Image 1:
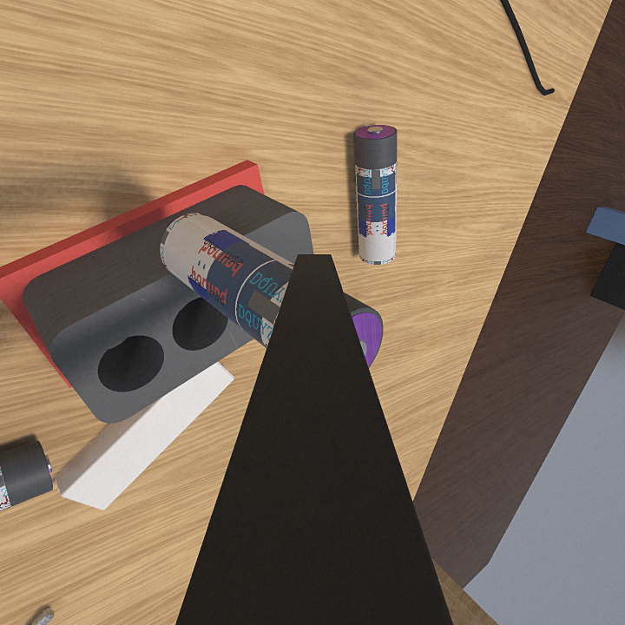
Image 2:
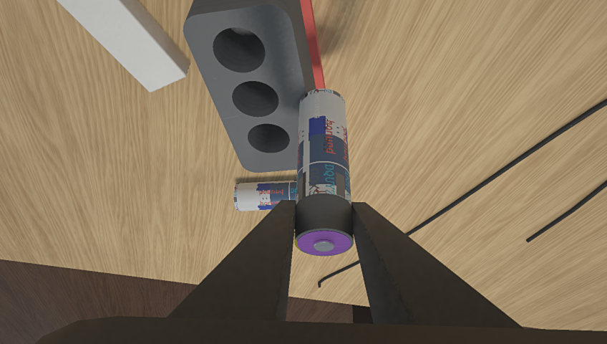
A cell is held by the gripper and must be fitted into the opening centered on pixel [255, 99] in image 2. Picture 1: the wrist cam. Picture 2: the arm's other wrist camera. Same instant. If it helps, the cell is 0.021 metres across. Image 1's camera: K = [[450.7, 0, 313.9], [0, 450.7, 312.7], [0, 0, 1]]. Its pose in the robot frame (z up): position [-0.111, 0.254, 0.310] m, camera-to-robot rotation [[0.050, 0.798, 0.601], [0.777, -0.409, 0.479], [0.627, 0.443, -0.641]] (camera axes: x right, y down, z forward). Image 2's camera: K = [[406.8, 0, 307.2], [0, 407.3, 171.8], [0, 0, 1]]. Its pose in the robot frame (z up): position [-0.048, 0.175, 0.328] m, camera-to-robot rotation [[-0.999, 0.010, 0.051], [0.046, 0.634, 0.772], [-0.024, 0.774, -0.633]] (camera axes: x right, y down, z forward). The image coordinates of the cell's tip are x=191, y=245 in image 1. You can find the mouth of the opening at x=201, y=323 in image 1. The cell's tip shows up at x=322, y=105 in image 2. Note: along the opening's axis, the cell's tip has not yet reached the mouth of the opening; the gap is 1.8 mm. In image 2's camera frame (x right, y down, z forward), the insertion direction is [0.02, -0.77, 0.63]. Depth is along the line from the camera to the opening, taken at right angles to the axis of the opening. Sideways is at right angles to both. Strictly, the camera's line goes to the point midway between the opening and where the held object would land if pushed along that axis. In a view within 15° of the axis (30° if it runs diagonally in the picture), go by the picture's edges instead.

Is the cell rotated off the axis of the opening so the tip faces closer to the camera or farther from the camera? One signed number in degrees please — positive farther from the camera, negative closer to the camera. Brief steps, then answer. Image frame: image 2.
If it were straight, the cell would be seen about 41° from end-on
It's seen about 44° from end-on
Its back end leans 44 - 41 = 3° farther from the camera, so its tip points closer to the camera
Answer: -3
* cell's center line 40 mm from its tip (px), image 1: x=268, y=297
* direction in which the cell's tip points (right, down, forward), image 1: [-0.66, -0.42, 0.63]
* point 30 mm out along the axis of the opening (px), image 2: x=247, y=147
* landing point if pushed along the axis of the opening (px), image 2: x=322, y=102
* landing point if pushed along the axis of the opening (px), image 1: x=189, y=243
